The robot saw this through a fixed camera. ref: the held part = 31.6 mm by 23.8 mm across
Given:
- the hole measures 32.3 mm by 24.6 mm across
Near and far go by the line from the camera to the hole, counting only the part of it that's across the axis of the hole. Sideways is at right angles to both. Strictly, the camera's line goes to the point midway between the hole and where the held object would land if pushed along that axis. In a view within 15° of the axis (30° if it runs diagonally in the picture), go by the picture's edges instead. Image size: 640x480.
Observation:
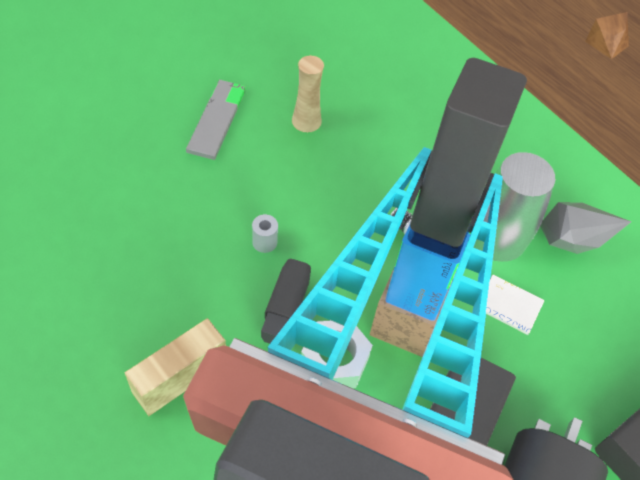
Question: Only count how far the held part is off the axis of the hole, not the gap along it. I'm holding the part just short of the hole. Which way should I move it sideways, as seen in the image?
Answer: Right.
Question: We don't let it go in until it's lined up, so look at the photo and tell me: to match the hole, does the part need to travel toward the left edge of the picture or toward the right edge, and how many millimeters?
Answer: Toward the right edge, 0.8 mm
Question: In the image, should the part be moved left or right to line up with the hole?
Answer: Right
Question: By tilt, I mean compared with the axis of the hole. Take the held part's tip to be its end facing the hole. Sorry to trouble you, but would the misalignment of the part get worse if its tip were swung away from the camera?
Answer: No
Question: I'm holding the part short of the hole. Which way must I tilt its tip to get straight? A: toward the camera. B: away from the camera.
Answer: B
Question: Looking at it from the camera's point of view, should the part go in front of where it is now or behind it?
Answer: behind
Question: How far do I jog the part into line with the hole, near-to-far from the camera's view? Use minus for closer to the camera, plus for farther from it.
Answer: +3.3 mm
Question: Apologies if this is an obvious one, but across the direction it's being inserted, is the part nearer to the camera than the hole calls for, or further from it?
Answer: nearer
